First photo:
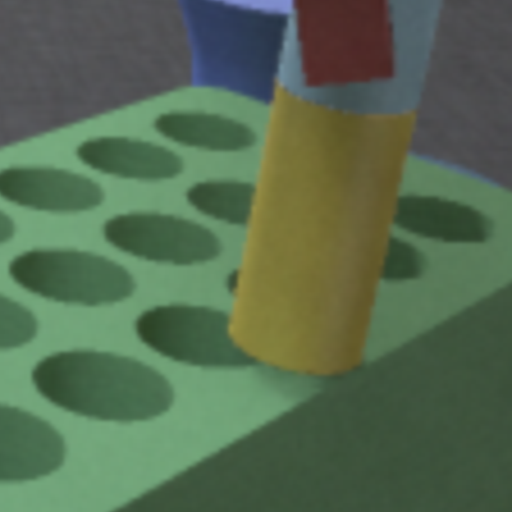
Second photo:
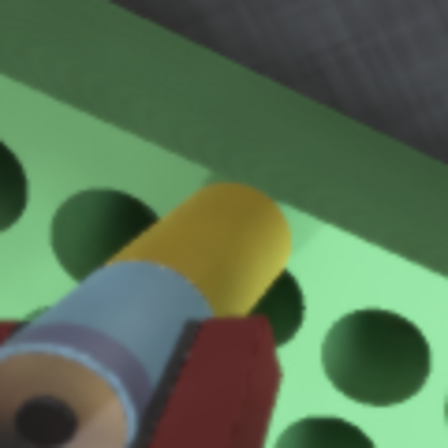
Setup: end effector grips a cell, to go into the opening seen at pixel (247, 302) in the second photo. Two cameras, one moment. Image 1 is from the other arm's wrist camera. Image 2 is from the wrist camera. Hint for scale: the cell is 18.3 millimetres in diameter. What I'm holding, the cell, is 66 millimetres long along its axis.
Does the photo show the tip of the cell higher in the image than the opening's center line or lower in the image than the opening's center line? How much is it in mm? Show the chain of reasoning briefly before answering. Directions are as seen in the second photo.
Tip at [234, 235], opening at [247, 302]
Gap along the axis ≈ 1.8 mm
Pushed straight in, it lands at [238, 232]
Its miss has a component of 71.3 px up in the image
Scale that way ≈ 5.66 px/mm
Offset = 71.3 / 5.66 = 12.6 mm
=> higher, 12.6 mm

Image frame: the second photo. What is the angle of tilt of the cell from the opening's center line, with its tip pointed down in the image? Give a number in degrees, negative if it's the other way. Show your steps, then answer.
Tip at [234, 235]
50 mm back along its center line: [106, 363]
If it were straight, that would be at [108, 368]
The difference has a component of 5.6 px up in the image
At about 7.51 px/mm, that's 5.6 / 7.51 = 0.7 mm
Its tail end leans asin(0.7 / 50) = 1° that way, so its tip points down in the image
=> +1
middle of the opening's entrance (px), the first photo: [202, 335]
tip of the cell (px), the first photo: [294, 343]
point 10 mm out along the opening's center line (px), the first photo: [212, 272]
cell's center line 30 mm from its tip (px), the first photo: [336, 145]
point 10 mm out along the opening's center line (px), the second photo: [228, 326]
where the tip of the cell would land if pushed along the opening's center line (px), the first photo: [292, 355]

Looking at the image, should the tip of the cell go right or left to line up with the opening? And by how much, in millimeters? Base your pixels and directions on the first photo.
left, 12.6 mm

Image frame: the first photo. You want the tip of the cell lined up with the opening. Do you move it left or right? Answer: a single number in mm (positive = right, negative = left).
-12.6

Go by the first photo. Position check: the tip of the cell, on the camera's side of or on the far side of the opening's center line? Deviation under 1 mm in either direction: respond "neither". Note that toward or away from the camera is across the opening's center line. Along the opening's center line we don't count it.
neither
